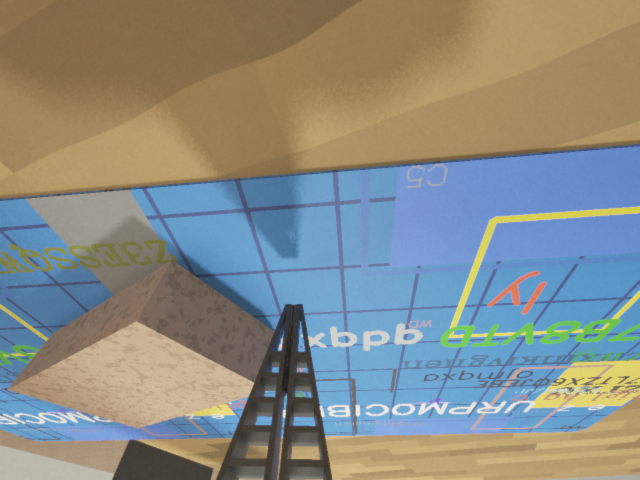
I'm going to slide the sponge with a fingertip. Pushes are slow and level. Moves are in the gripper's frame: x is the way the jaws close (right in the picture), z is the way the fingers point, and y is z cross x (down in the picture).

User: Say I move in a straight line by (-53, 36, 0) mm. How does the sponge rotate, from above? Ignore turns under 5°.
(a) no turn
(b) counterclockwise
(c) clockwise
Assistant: a
